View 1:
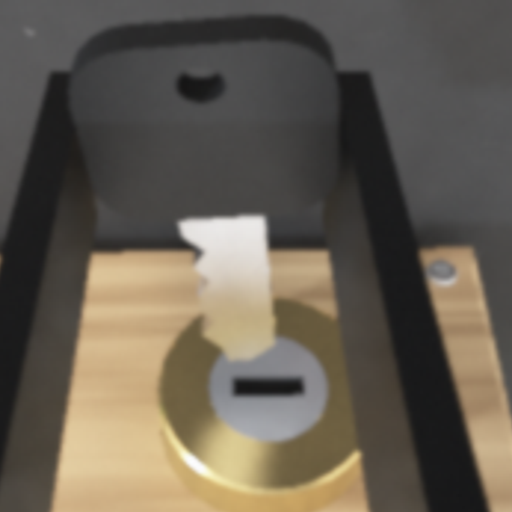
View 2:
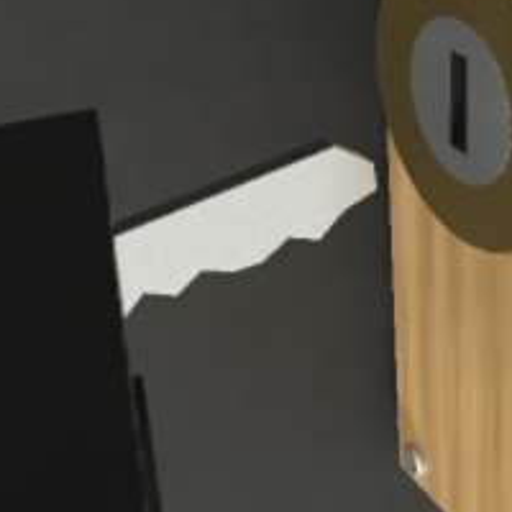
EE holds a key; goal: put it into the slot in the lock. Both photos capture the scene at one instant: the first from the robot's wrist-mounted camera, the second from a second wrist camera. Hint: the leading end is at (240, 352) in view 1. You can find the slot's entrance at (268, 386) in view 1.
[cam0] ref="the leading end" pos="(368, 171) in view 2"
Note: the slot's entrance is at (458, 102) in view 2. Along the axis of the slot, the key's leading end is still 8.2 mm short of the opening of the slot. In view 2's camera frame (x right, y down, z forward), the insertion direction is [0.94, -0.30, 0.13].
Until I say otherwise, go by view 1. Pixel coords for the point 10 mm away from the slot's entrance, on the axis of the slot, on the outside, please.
(272, 342)
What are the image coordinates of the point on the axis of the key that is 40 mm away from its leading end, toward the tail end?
(205, 105)
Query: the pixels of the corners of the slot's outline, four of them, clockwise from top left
(231, 377), (303, 376), (305, 395), (232, 397)
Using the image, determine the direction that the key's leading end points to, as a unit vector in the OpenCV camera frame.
[0.09, 0.65, 0.76]
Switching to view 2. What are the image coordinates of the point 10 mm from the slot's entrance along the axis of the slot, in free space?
(345, 137)
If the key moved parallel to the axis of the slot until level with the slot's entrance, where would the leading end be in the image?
(459, 142)
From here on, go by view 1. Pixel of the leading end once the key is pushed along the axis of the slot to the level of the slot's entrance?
(238, 388)
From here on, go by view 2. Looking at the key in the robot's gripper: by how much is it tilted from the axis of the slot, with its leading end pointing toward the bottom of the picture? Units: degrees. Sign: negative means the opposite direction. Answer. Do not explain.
-5
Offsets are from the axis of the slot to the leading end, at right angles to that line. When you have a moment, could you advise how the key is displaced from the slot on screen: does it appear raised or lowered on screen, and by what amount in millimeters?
Lowered, 3.1 mm
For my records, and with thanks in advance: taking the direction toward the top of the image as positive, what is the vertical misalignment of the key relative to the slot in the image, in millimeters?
-3.1 mm
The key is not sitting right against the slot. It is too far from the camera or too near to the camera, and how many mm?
Too far from the camera, by 1.6 mm.
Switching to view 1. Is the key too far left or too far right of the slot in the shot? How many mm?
Left, 3.5 mm
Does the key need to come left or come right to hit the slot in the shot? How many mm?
Right, 3.5 mm
